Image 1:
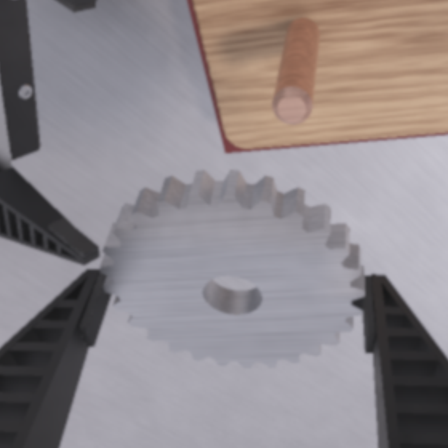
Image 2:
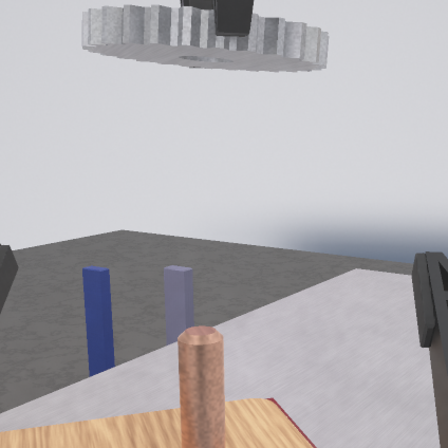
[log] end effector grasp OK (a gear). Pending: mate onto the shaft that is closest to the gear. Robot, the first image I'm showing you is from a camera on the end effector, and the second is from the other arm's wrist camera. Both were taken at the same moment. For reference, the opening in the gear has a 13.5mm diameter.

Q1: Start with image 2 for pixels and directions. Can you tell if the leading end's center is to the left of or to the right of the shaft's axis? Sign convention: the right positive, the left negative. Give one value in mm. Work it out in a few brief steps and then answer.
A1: Leading end at (206, 59), shaft at (200, 330)
Gap along the axis ≈ 71.6 mm
Pushed straight on, it lands at (212, 338)
Its miss has a component of 12.1 px to the right
Scale that way ≈ 3.67 px/mm
Offset = 12.1 / 3.67 = 3.3 mm
Answer: +3.3

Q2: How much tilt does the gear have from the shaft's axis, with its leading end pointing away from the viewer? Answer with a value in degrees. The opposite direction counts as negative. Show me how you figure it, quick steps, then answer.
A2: If it were straight, the gear would be seen about 94° from end-on
It's seen about 95° from end-on
Its tail end leans 95 - 94 = 1° away from the viewer, so its leading end points toward the viewer
Answer: -1

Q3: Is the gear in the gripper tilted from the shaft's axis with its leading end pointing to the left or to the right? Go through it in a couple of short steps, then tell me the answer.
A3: Leading end at (206, 59)
10 mm back along its center line: (208, 16)
If it were straight, that would be at (205, 16)
The difference has a component of 3.0 px to the right
At about 4.16 px/mm, that's 3.0 / 4.16 = 0.7 mm
Its tail end leans asin(0.7 / 10) = 4° that way, so its leading end points to the left
Answer: left

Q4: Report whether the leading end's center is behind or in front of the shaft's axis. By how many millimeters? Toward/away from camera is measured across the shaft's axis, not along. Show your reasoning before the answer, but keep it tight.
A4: Image 2: leading end at (206, 59), shaft at (200, 330)
Image 1: leading end at (236, 271), shaft at (291, 109)
Let g be the gap along the axis, d the offset away from image 2's camera, and s the offset to the right in image 2
s ≈ 3.3 mm
In image 2 it looks 66.2 mm out along the axis: 0.96 g + 0.3 d = 66.2
In image 1 it looks -6.9 mm across the axis (right is positive): 1.0 d + 0.05 s = -6.9
Solving: g = 71.2 mm, d = -7.1 mm
Answer: in front, 7.1 mm

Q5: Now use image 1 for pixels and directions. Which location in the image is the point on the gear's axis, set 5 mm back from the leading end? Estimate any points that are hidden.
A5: (233, 288)

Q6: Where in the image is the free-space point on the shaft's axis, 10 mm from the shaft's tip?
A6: (289, 125)

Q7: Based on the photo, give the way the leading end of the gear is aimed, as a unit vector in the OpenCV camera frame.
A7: [0.07, -0.77, 0.63]

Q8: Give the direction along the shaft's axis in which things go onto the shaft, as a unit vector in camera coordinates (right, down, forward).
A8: [0.08, -0.72, 0.68]

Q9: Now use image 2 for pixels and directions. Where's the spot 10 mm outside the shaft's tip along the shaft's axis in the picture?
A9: (199, 295)

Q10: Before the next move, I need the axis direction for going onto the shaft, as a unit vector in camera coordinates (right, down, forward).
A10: [0.00, 0.97, 0.24]

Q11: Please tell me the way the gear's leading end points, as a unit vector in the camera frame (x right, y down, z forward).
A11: [-0.07, 0.97, 0.22]

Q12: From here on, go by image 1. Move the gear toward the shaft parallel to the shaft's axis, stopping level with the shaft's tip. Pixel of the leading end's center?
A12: (268, 116)
